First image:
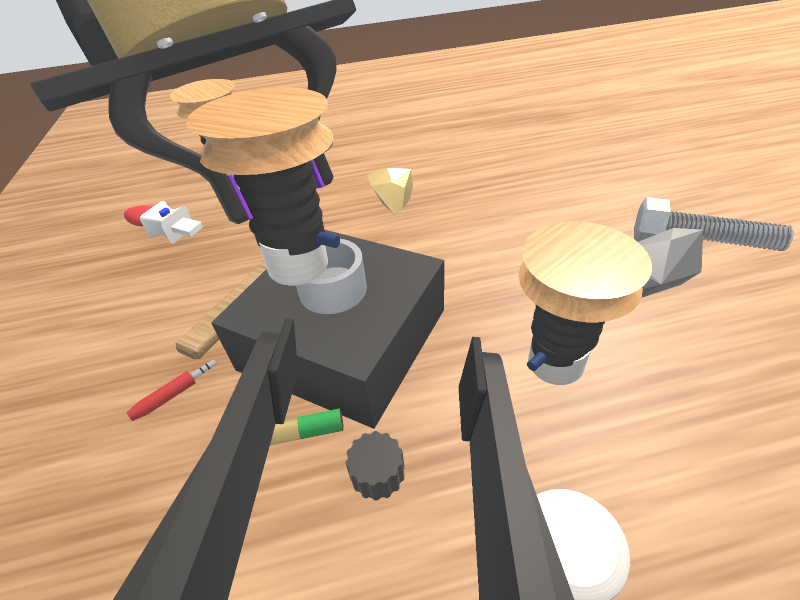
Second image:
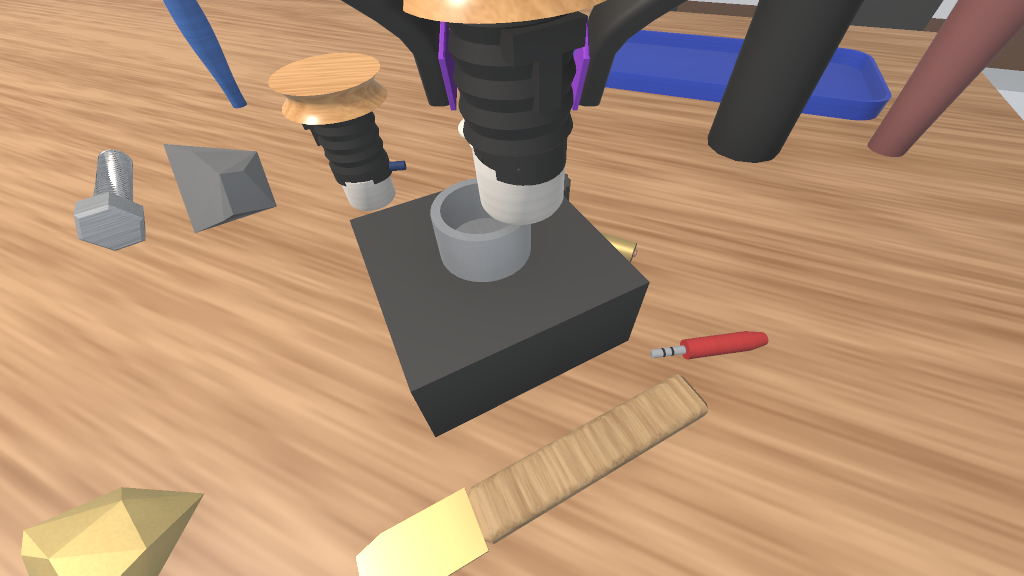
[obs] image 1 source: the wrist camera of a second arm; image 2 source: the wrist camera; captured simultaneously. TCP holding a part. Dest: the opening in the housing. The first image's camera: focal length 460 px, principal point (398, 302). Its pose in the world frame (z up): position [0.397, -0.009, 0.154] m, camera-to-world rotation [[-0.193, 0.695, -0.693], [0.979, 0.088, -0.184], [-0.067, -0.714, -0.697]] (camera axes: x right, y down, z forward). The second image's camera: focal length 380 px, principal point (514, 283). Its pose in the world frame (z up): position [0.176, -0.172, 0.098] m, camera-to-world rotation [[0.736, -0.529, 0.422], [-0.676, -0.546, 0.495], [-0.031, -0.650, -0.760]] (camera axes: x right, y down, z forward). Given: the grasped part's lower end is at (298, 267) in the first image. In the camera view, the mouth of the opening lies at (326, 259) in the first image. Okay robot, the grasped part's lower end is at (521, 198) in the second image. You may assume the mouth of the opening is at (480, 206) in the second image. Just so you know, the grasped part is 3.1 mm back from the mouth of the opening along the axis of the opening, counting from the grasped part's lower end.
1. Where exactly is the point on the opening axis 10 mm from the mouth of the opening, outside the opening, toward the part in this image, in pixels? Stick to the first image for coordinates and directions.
(322, 242)
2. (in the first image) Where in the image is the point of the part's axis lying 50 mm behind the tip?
(272, 165)
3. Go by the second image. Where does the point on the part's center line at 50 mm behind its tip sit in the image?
(511, 27)
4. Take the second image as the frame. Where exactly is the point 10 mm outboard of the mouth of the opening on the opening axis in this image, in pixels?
(477, 181)
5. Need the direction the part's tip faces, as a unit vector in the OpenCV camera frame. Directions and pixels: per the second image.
[0.06, 0.62, 0.78]
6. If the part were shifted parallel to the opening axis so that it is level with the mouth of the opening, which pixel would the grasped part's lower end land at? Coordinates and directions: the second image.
(522, 205)
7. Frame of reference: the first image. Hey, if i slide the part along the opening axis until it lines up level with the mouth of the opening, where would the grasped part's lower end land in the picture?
(300, 272)
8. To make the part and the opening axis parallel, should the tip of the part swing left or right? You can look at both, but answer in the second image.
left
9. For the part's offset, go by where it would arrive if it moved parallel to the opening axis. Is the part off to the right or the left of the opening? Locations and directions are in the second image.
It's off to the right.
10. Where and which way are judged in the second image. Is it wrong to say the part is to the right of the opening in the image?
No
